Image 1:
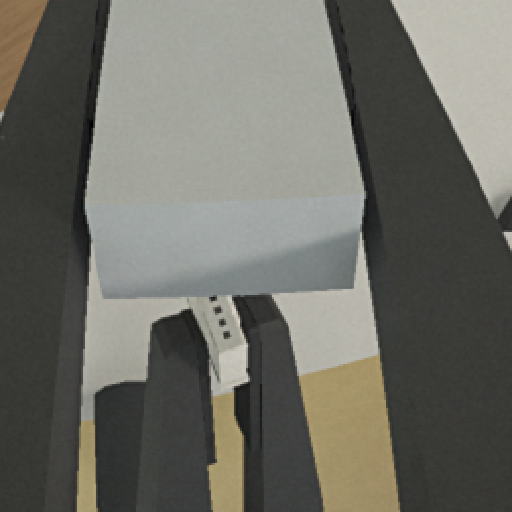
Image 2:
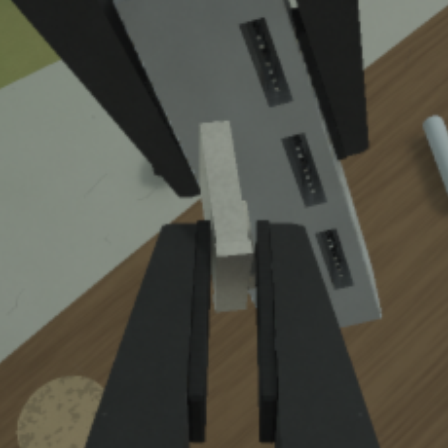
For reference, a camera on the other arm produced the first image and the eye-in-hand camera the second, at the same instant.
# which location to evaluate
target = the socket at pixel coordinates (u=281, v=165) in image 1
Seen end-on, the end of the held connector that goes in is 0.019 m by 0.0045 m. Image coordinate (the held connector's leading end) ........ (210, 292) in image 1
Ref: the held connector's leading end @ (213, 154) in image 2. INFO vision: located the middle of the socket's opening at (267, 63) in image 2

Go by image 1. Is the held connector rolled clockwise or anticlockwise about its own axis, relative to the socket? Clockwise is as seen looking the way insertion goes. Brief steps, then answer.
Across its leading end, its midline runs from (195, 297) to (224, 287)
Matched to the socket, that would run from (195, 292) to (225, 291)
So it's rolled about 18° clockwise
Answer: Clockwise

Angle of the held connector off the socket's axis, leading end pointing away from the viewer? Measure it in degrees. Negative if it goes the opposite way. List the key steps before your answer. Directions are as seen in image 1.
Leading end at (210, 292)
20 mm back along its center line: (213, 327)
If it were straight, that would be at (215, 364)
The difference has a component of 33.1 px away from the viewer
At about 4.88 px/mm, that's 33.1 / 4.88 = 6.8 mm
Its back end leans asin(6.8 / 20) = 20° that way, so its leading end points toward the viewer
Answer: -20

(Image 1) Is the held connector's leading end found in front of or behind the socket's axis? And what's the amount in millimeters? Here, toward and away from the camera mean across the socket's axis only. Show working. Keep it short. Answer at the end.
Image 1: leading end at (210, 292), socket at (281, 165)
Image 2: leading end at (213, 154), socket at (267, 63)
Let g be the gap along the axis, d the offset away from image 1's camera, and s the offset to the right in image 1
s ≈ -10.1 mm
In image 1 it looks 19.2 mm out along the axis: 0.72 g - 0.7 d - 0.04 s = 19.2
In image 2 it looks 13.5 mm out along the axis: 0.54 g + 0.82 d - 0.18 s = 13.5
Solving: g = 24.4 mm, d = -1.8 mm
Answer: In front, 1.8 mm

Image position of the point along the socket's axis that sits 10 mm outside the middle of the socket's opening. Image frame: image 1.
(280, 217)

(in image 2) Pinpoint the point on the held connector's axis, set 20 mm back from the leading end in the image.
(229, 265)

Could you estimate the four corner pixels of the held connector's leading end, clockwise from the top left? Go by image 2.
(199, 122), (229, 119), (225, 183), (199, 185)

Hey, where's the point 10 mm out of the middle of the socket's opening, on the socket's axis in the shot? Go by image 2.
(270, 94)

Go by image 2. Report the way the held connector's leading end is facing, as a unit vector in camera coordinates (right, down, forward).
[-0.13, -0.91, 0.39]

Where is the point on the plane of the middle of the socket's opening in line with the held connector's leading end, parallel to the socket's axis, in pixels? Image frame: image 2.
(211, 72)

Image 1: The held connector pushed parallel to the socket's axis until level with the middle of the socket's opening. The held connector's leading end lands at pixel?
(203, 176)

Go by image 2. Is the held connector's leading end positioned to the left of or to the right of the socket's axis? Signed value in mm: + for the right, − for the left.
-10.2

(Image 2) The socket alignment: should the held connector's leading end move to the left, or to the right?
Right
